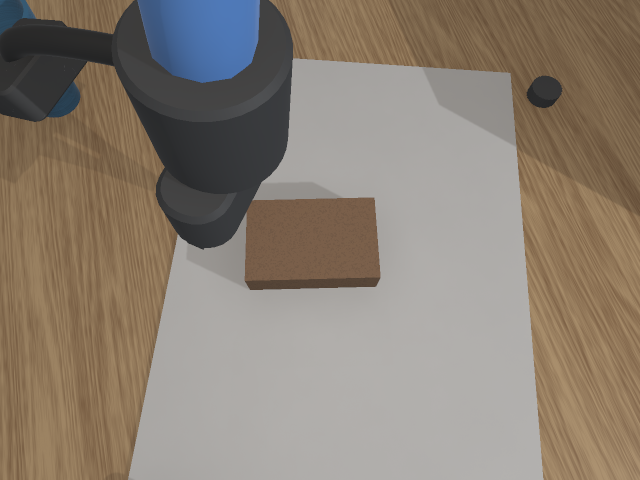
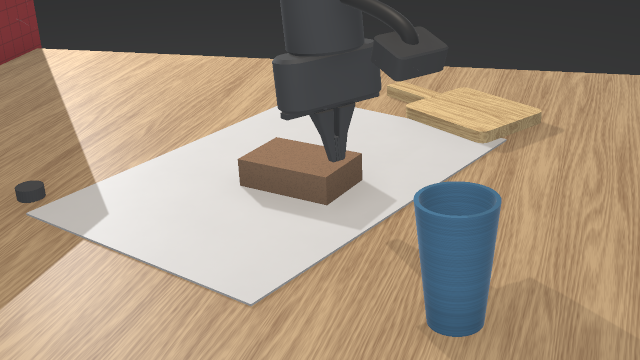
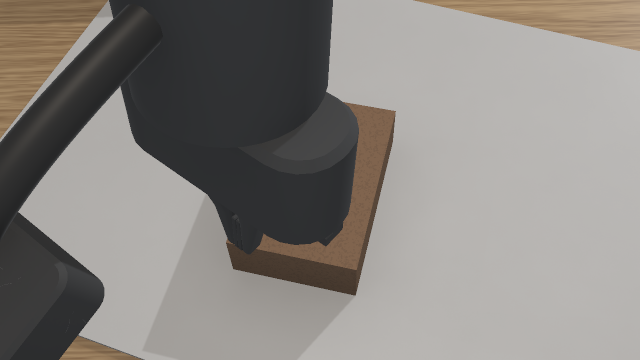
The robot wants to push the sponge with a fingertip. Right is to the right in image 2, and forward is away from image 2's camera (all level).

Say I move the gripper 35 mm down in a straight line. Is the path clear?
No.
